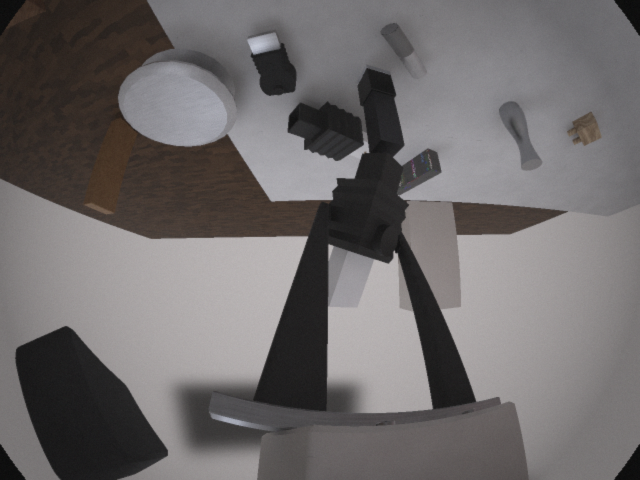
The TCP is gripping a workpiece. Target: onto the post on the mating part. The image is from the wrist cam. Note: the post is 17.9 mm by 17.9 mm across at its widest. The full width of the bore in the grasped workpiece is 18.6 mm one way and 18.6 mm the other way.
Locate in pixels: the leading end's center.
(383,160)

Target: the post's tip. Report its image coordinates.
(386,149)

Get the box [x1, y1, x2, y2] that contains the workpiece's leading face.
[361, 152, 404, 168]

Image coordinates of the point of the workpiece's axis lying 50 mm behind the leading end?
(362,229)

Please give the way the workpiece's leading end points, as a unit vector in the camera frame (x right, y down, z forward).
[0.31, -0.95, 0.00]

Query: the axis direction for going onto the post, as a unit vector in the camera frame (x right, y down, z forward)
[0.00, -0.98, 0.20]

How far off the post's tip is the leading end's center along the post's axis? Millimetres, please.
5.6 mm

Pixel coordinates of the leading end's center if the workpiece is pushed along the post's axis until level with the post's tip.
(382,153)

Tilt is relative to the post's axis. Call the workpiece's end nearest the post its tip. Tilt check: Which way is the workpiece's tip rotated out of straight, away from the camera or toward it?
The tip is rotated 5° toward the camera.

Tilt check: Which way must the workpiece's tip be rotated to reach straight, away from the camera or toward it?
The tip must be rotated 5° away from the camera.

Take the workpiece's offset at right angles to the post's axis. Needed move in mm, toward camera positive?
4.7 mm

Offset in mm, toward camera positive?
-4.7 mm

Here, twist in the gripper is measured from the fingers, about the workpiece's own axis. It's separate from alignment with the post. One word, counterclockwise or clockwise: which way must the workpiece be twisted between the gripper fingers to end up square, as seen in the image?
counterclockwise

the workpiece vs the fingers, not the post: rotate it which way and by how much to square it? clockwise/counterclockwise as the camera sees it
counterclockwise, 30°

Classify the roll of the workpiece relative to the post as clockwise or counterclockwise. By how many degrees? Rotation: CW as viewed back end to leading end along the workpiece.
Clockwise, 30°

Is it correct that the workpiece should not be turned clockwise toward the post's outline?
Yes
